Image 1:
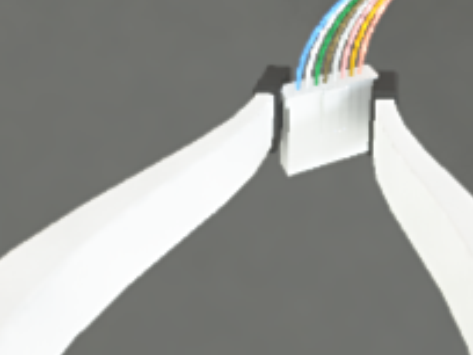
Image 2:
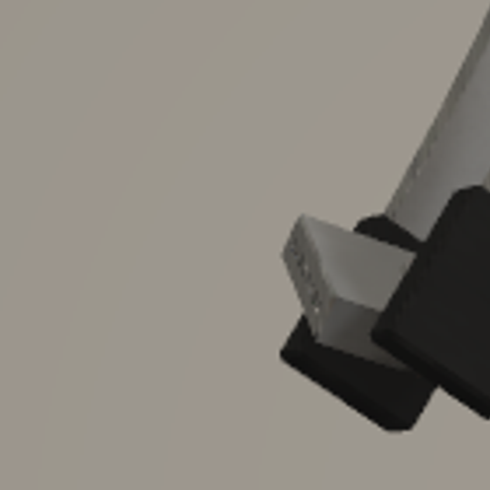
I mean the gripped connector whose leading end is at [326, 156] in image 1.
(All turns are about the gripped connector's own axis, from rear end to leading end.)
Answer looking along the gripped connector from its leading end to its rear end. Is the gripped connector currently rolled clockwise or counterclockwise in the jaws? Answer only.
clockwise

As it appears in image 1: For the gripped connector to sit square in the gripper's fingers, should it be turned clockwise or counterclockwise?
clockwise
